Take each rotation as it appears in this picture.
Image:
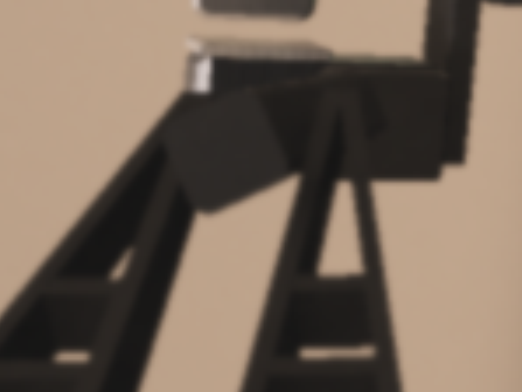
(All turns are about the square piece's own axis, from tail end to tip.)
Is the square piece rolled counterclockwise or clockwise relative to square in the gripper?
Counterclockwise
